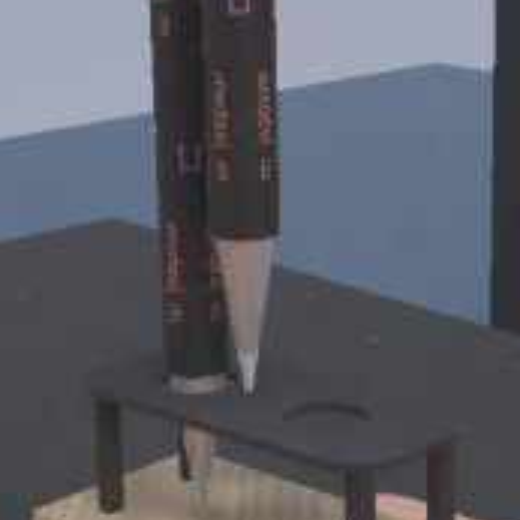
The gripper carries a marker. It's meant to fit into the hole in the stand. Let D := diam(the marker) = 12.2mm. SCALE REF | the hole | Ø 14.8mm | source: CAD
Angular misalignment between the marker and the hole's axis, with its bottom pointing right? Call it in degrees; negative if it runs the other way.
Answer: 0
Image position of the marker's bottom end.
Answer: (248, 389)
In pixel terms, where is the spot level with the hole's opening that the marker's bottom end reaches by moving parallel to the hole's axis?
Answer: (249, 401)
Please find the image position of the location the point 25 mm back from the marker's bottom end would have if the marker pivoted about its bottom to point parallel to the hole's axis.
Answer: (245, 253)
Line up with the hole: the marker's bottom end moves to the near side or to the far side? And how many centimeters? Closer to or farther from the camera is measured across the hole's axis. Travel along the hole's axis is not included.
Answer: 0.9 cm to the near side
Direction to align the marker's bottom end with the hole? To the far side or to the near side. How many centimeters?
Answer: 0.9 cm to the near side
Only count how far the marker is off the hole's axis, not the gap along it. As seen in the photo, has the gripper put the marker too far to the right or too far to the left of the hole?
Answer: It has put it too far to the left.
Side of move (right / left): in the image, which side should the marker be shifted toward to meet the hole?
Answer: Right
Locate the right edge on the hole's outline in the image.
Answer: (368, 416)
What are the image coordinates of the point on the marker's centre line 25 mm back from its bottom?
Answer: (245, 253)
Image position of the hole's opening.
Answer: (325, 417)
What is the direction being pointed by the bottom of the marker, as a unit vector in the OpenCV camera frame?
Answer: [0.04, 0.95, 0.30]
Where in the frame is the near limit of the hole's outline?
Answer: (327, 432)
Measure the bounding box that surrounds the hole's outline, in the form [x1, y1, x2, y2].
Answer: [283, 402, 368, 432]
